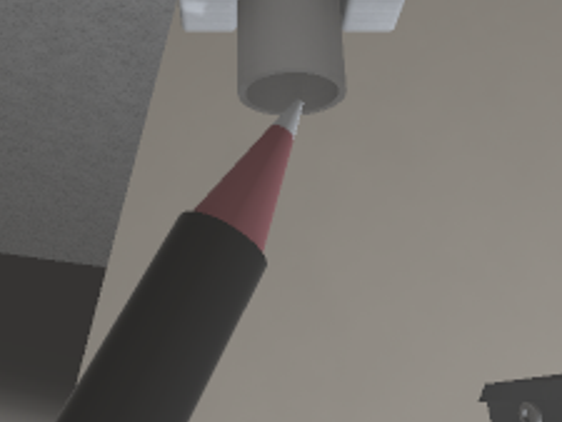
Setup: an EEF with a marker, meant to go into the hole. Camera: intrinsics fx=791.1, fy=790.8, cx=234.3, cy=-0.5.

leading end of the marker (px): (299, 101)
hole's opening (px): (291, 93)
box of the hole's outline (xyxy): [245, 72, 338, 112]
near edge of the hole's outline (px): (290, 72)
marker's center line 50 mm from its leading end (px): (156, 361)
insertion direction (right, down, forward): [0.00, -0.84, 0.54]
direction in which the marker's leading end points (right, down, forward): [0.46, -0.67, 0.58]
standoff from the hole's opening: 2.2 mm
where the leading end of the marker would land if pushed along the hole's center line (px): (298, 90)

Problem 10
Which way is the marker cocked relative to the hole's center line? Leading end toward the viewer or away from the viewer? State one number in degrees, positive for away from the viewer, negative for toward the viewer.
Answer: 11

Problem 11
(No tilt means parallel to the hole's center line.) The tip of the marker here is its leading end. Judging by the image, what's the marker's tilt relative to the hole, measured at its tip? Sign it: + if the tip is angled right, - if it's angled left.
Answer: 26°

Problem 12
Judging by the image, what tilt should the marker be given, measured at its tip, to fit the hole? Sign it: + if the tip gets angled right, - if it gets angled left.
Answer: -26°

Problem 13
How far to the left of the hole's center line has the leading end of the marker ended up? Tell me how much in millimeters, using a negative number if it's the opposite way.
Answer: -1.2

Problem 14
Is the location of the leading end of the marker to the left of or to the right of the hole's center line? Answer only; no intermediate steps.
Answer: right
